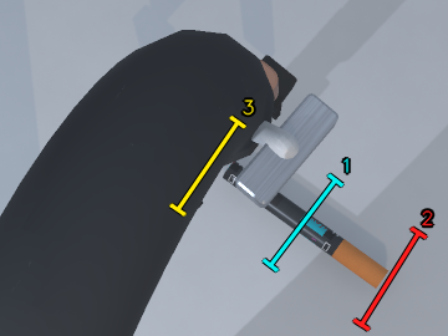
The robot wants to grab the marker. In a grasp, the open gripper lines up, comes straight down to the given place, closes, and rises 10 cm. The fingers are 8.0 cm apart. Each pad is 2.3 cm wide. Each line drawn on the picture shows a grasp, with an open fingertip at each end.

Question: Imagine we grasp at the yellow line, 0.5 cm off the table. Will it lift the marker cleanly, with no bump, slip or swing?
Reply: No
